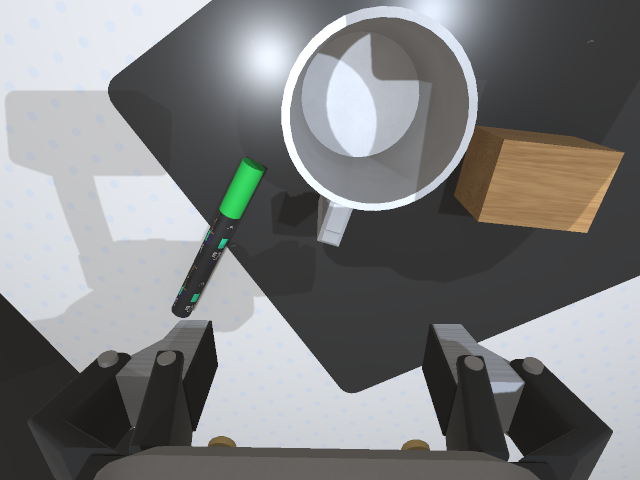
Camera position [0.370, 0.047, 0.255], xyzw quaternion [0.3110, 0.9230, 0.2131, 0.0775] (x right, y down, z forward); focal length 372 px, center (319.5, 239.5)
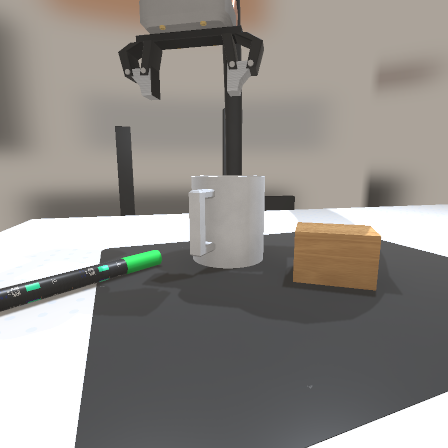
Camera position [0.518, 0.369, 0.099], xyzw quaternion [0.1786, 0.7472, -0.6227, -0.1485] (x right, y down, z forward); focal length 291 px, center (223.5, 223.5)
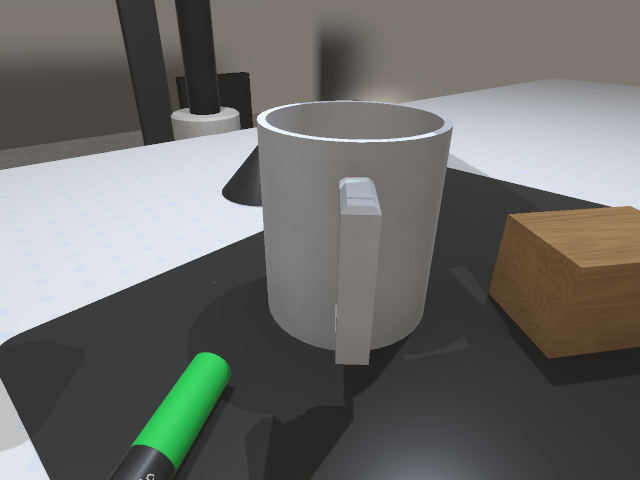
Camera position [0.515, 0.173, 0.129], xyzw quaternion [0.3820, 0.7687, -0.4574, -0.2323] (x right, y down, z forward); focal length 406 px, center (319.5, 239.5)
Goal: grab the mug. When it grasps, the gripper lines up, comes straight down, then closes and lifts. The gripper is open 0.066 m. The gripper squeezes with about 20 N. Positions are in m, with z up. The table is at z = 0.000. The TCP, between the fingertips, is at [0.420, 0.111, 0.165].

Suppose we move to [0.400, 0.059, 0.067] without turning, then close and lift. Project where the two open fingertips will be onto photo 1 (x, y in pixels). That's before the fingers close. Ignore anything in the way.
[222, 120] and [358, 122]

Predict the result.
It's held firmly, and lifts cleanly.

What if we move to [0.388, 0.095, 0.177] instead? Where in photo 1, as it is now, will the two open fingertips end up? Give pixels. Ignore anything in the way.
[249, 276] and [518, 280]

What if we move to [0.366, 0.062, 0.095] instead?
[271, 82] and [437, 85]
